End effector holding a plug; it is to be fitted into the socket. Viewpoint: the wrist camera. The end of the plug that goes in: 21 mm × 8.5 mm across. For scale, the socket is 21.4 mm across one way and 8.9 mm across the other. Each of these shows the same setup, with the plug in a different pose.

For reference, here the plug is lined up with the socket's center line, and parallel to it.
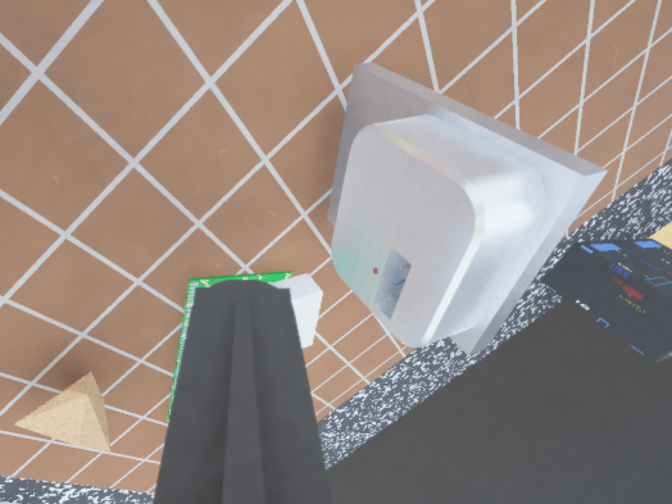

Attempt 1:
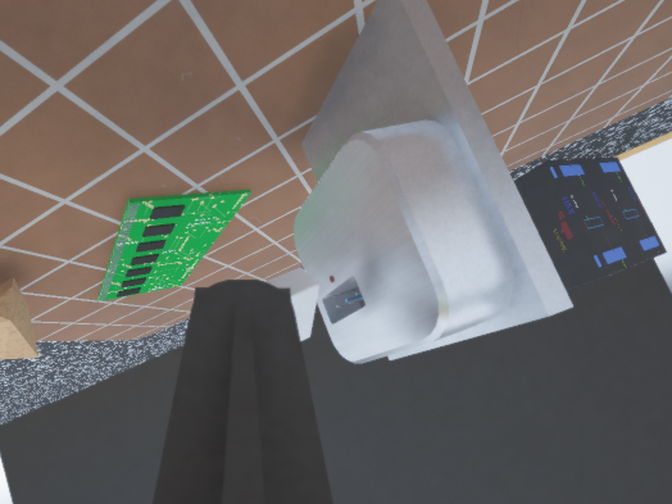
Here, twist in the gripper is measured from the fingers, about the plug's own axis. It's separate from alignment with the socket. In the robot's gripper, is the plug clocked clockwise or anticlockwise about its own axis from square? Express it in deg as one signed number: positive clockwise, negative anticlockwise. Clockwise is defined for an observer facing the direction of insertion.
0
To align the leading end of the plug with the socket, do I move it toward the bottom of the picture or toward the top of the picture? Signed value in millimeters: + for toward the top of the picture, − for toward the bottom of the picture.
-2.7
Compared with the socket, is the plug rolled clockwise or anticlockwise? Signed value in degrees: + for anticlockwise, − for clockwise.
+32
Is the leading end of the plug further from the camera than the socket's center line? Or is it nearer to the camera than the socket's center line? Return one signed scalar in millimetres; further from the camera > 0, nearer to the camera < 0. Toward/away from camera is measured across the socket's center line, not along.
+0.3

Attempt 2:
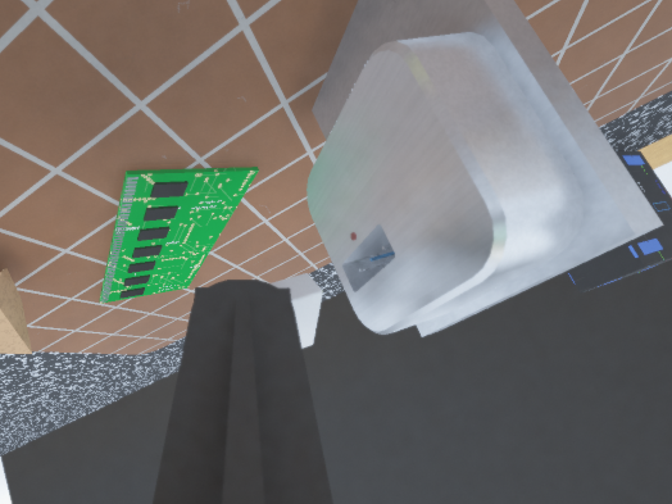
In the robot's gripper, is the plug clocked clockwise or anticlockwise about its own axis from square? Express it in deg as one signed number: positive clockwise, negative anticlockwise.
0
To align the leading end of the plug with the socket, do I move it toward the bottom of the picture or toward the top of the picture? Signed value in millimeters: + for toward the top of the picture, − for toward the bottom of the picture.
+8.1
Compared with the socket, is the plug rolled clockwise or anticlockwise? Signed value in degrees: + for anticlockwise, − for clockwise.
+27
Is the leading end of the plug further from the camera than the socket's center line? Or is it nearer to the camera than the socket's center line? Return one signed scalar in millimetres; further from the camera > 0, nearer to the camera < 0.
+14.1

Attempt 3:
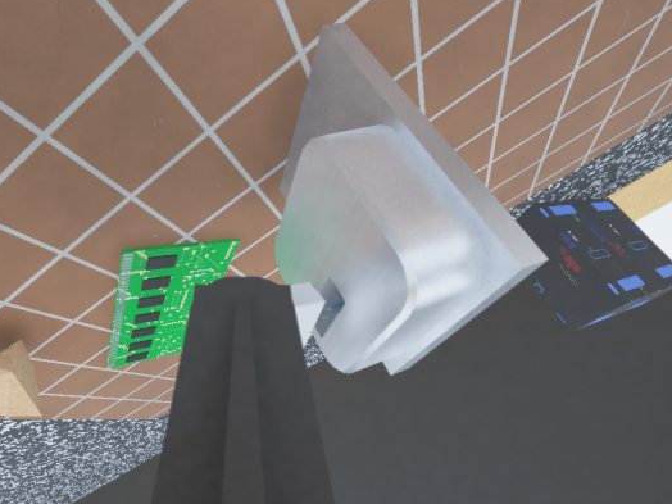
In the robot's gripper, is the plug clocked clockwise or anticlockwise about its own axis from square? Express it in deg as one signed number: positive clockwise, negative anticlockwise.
+4
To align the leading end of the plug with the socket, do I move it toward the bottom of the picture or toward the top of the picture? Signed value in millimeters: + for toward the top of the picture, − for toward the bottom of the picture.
+0.7
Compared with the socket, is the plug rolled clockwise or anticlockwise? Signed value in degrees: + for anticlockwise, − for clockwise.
+14
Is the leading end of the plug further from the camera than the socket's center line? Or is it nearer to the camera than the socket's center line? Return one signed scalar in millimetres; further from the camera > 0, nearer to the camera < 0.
+2.1

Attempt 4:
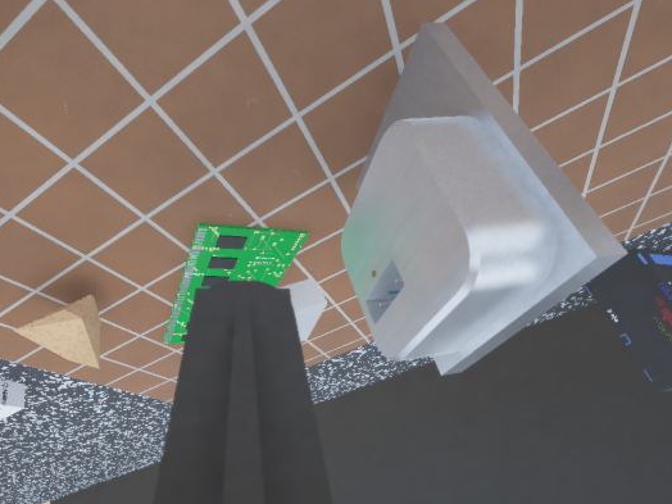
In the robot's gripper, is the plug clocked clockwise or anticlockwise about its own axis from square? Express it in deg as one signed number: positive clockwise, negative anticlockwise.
+16
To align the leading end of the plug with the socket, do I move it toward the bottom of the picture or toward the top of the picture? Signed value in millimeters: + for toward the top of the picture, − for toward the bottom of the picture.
+1.9
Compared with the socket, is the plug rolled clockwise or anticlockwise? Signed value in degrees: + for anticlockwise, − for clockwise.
-1
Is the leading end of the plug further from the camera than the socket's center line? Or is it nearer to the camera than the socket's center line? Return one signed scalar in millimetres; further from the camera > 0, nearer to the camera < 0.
-1.0

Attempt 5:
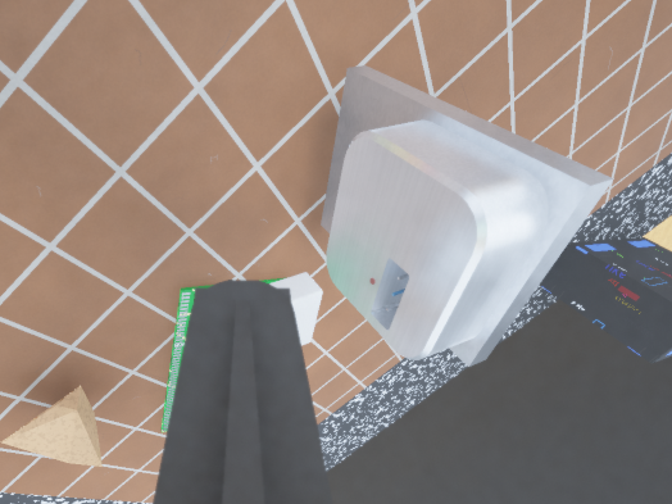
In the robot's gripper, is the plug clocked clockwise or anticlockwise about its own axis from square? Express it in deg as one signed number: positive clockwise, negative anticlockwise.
+2
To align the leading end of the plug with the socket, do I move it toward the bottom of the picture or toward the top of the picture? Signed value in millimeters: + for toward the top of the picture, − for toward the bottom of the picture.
-3.8
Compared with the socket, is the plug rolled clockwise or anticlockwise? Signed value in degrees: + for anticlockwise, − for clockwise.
-2
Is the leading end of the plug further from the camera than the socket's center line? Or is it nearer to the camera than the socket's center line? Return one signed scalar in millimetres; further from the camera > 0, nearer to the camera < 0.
+3.6

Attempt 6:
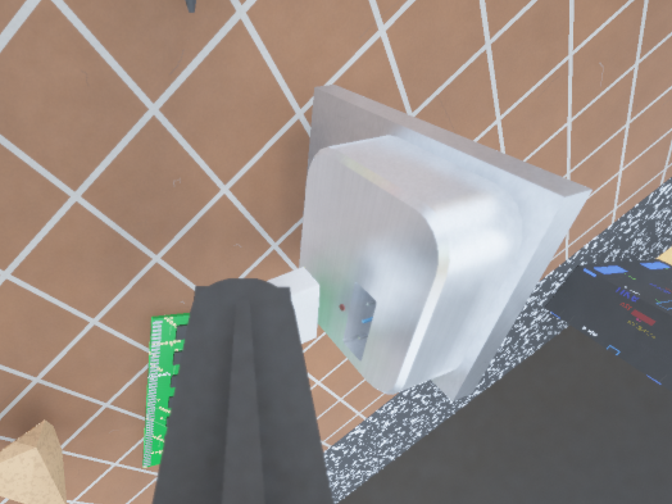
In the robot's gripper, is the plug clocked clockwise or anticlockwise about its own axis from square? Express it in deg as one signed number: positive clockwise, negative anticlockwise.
0
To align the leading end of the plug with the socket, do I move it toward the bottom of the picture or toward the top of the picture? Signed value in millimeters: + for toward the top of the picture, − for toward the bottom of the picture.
-9.0
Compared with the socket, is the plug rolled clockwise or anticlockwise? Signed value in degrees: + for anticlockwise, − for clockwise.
-4
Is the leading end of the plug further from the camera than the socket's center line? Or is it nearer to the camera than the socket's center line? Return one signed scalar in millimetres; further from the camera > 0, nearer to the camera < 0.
+7.3

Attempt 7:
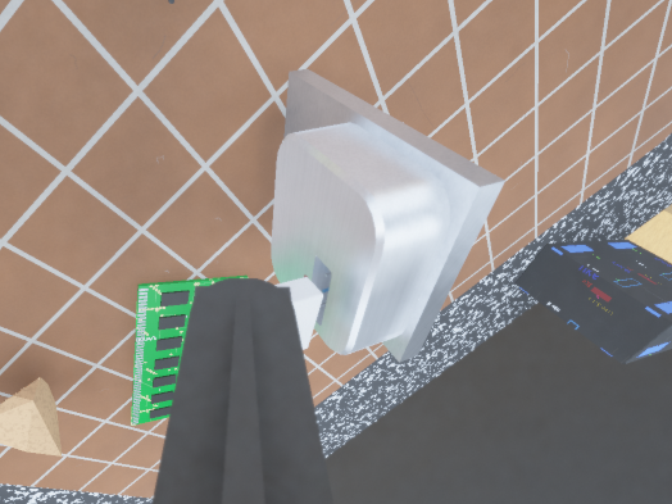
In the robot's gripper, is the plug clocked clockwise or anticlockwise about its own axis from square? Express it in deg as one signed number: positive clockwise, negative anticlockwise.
0
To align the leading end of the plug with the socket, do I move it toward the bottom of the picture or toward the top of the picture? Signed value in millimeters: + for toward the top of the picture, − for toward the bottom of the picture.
+5.0
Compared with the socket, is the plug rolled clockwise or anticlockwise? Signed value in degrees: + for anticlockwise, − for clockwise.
0
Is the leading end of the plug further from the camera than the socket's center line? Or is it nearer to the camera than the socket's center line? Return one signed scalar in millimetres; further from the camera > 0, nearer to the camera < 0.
-3.8
